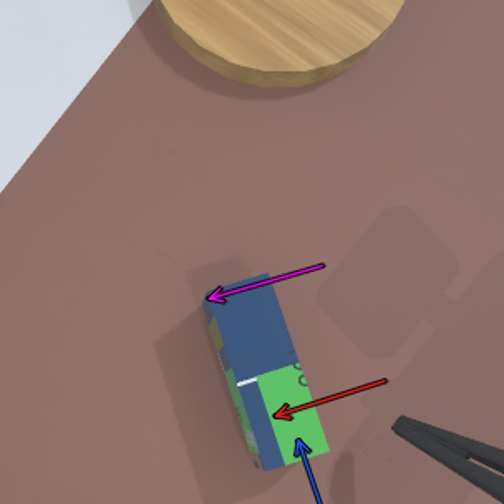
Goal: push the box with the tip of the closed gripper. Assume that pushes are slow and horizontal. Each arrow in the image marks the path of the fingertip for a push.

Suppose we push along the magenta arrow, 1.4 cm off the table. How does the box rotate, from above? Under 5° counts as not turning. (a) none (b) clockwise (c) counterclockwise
c

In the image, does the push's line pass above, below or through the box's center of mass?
Above it
